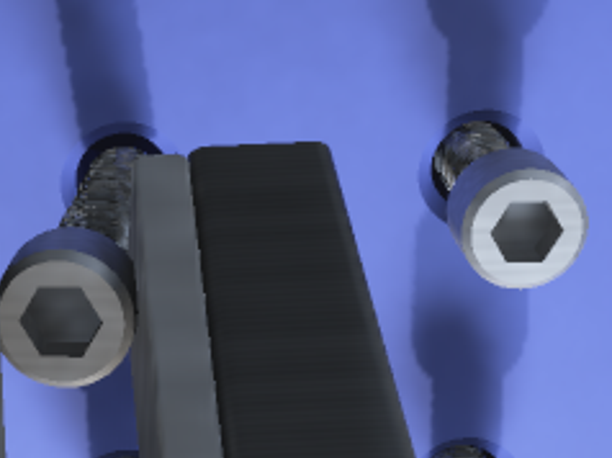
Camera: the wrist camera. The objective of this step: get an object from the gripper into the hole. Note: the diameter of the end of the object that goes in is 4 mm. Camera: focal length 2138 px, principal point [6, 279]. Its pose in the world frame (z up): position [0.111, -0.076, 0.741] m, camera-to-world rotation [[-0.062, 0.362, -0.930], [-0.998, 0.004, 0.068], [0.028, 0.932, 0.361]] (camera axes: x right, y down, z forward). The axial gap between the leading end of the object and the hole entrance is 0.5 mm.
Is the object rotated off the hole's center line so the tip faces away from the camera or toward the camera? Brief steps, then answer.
Tip at [124, 181]
20 mm back along its center line: [69, 301]
If it were straight, that would be at [158, 328]
The difference has a component of 42.4 px toward the camera
At about 21.31 px/mm, that's 42.4 / 21.31 = 2.0 mm
Its rear end leans asin(2.0 / 20) = 6° that way, so its tip points away from the camera
=> away
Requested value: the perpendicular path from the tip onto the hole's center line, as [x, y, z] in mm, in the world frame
[0.0, 0.0, 0.3]
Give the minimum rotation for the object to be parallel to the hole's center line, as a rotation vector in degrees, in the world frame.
[0, -4, -11]
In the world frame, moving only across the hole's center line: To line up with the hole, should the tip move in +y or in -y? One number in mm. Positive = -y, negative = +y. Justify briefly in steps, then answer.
Move right ≈ 0.0 mm, along [-0.08, -0.97, -0.21]
Move away from the camera ≈ 0.3 mm, along [-0.02, -0.21, 0.98]
y: 0.0 × -0.97 + 0.3 × -0.21 = -0.1 mm
=> 0.1
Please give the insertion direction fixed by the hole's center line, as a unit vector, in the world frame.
[-1.00, 0.09, 0.00]
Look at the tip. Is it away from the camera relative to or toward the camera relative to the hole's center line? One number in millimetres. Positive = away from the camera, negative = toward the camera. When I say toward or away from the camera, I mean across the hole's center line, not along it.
-0.3
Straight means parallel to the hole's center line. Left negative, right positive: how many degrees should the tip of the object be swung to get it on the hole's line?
-10°
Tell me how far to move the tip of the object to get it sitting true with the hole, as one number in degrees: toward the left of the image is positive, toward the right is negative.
10°
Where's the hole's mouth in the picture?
[124, 183]
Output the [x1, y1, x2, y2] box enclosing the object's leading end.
[86, 144, 162, 218]
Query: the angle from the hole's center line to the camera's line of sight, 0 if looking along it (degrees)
19°
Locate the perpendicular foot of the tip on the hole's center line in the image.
[124, 186]
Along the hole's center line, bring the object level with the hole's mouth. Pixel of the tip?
[123, 178]
